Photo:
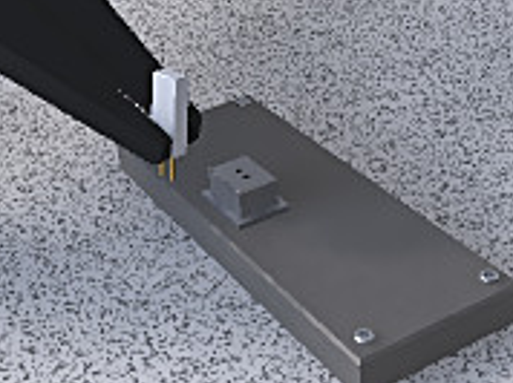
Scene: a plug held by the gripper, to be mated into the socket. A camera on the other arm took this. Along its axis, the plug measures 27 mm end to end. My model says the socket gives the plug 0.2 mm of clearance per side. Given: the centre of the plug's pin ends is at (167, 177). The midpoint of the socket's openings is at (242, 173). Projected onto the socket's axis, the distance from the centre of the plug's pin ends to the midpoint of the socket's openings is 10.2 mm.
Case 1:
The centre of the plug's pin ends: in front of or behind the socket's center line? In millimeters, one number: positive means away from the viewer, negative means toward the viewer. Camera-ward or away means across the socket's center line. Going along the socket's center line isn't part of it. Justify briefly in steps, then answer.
Lower end at (167, 177), socket at (242, 173)
Gap along the axis ≈ 10.2 mm
Pushed straight in, it lands at (171, 211)
Its miss has a component of 31.9 px toward the viewer
Scale that way ≈ 2.11 px/mm
Offset = 31.9 / 2.11 = 15.1 mm
Answer: -15.1
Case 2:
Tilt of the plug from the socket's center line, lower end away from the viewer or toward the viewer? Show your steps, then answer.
Lower end at (167, 177)
20 mm back along its center line: (170, 102)
If it were straight, that would be at (160, 107)
The difference has a component of 5.5 px away from the viewer
At about 1.95 px/mm, that's 5.5 / 1.95 = 2.8 mm
Its top leans asin(2.8 / 20) = 8° that way, so its lower end points toward the viewer
Answer: Toward
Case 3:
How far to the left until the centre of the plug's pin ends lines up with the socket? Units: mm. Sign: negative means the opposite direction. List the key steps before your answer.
Lower end at (167, 177), socket at (242, 173)
Gap along the axis ≈ 10.2 mm
Pushed straight in, it lands at (171, 211)
Its miss has a component of 74.4 px to the left
Scale that way ≈ 3.85 px/mm
Offset = 74.4 / 3.85 = 19.3 mm
Answer: -19.3
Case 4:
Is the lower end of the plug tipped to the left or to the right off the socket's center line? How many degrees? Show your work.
Lower end at (167, 177)
20 mm back along its center line: (170, 102)
If it were straight, that would be at (160, 107)
The difference has a component of 9.7 px to the right
At about 4.12 px/mm, that's 9.7 / 4.12 = 2.4 mm
Its top leans asin(2.4 / 20) = 7° that way, so its lower end points to the left
Answer: Left, 7°
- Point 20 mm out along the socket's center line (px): (238, 107)
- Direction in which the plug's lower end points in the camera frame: [-0.03, 0.95, 0.30]
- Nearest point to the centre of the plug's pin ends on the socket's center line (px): (240, 140)
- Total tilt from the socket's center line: 11°
